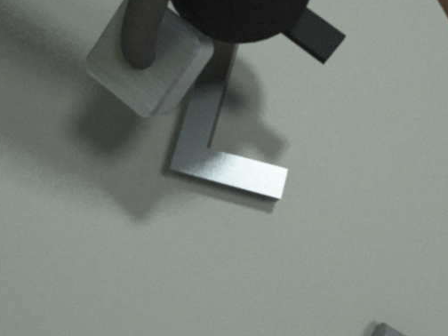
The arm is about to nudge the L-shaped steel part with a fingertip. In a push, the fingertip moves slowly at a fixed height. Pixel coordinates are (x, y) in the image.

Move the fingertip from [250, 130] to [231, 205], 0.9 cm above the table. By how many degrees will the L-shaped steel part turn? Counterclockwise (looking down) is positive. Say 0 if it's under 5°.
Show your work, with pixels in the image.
In the image, it goes mostly down.
The center of mass is at [218, 123].
The push's line passes right of the center of mass.
Pushing down, right of the center of mass, turns it clockwise.
Answer: -21
